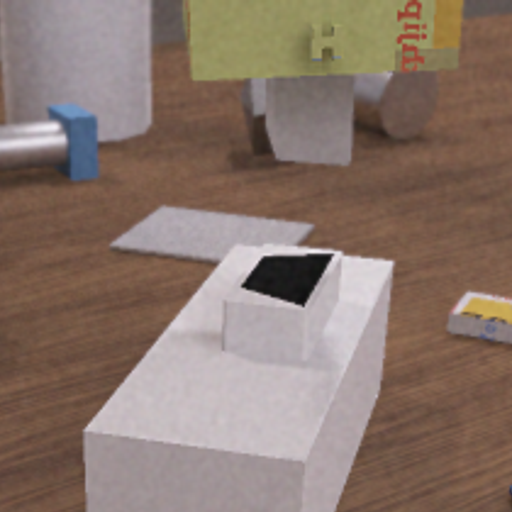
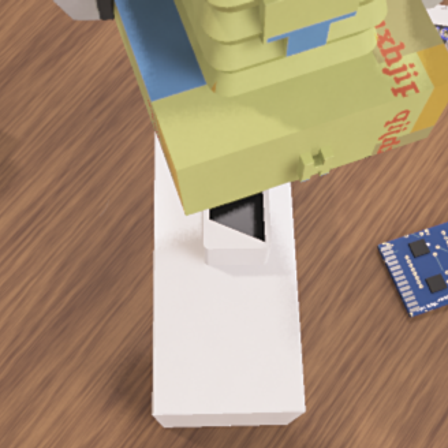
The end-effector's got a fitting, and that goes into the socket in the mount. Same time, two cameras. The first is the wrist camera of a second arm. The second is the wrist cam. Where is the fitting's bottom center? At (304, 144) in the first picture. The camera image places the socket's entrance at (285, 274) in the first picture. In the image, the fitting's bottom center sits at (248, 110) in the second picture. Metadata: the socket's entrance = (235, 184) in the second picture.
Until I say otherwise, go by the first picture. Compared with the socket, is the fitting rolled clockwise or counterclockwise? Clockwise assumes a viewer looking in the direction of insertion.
counterclockwise

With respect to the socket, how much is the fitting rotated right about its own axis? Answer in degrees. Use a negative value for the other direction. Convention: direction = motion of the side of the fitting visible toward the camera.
18

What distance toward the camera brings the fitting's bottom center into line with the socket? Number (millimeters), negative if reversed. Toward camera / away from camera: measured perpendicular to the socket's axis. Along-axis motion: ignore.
1.8

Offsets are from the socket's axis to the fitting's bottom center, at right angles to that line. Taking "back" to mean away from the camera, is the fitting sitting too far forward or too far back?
too far back

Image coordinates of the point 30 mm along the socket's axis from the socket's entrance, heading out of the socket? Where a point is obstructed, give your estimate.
(294, 124)

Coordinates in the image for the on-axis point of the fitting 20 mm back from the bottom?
(306, 35)

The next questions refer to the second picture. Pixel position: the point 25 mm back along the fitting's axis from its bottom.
(252, 16)

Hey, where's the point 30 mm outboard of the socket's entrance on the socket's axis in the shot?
(242, 106)

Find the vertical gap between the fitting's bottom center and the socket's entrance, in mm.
25.8 mm

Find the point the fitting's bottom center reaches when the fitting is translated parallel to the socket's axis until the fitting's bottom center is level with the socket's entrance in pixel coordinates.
(242, 176)

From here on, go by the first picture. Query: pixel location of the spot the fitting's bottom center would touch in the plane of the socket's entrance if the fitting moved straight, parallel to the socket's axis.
(296, 272)

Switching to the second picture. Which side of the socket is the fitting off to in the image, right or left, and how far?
Right, 1.6 mm

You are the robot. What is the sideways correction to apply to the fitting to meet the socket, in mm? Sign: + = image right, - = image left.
-1.6 mm
